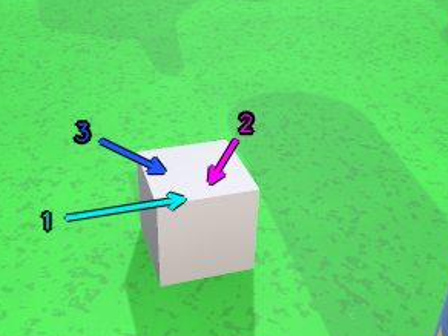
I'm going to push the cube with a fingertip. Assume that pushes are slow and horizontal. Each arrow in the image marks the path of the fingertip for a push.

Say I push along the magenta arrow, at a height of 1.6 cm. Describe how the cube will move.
It slides, and turns clockwise by about 5° (seen from above).
